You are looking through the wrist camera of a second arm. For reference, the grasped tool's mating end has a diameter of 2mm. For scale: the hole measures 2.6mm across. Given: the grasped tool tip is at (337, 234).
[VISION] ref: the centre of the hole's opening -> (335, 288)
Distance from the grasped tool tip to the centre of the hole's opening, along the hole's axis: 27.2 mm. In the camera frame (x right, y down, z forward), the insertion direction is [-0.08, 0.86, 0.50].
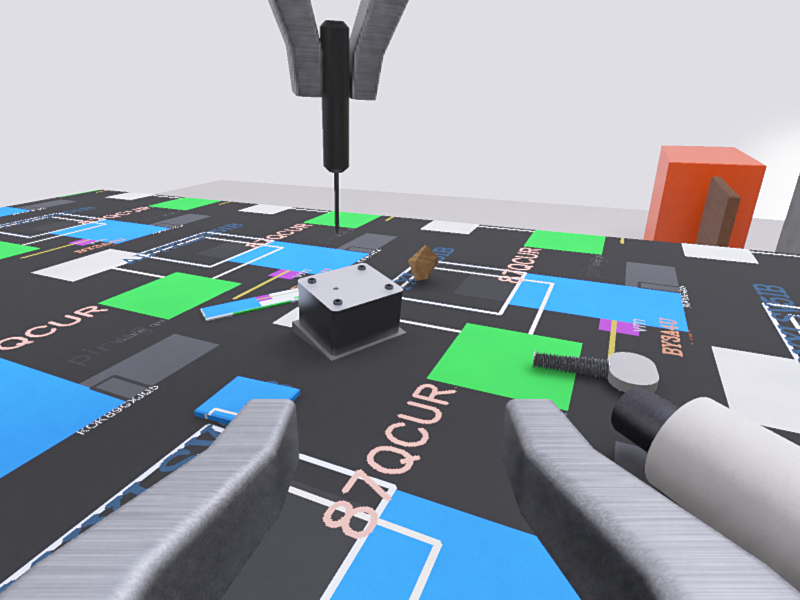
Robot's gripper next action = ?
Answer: Shift the grasped tool 1 mm to the far side. Then slide it straight in.
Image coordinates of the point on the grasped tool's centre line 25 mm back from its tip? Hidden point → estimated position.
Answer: (336, 176)
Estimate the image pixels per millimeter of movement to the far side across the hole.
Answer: 1.1
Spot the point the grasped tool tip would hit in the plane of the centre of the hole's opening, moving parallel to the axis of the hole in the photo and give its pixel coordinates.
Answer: (336, 289)
